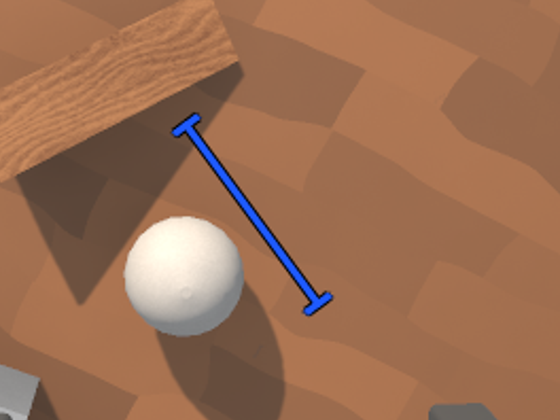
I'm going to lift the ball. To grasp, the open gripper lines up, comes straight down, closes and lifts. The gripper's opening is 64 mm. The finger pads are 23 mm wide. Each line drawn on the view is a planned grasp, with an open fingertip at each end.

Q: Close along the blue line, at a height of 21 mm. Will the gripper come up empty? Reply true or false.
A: true
